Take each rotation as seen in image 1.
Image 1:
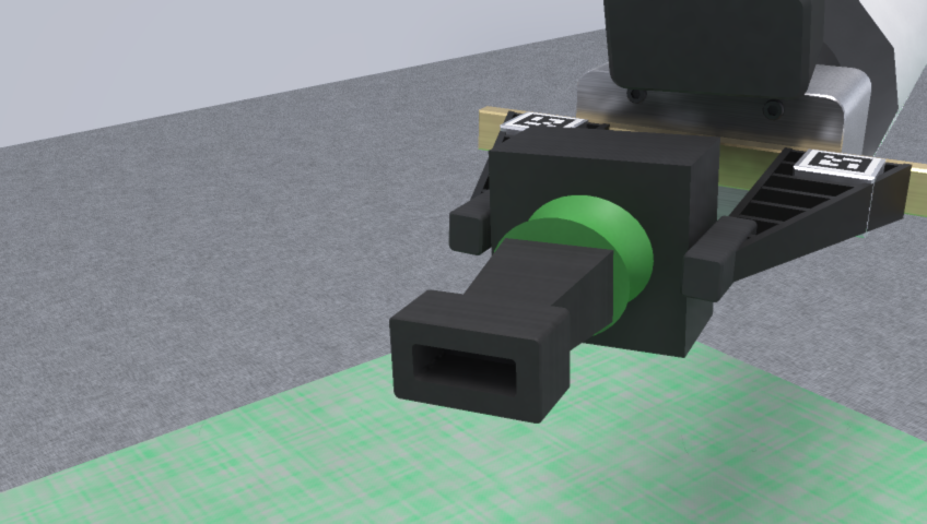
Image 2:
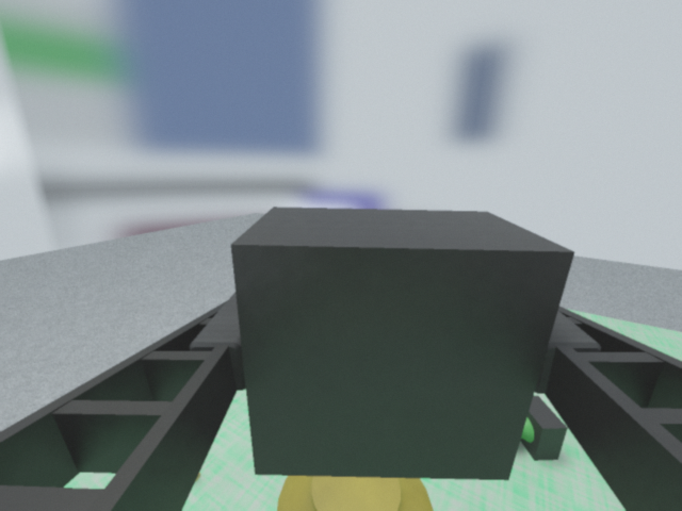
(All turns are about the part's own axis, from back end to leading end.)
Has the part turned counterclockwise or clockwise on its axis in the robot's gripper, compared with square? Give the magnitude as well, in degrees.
Counterclockwise, 3 deg
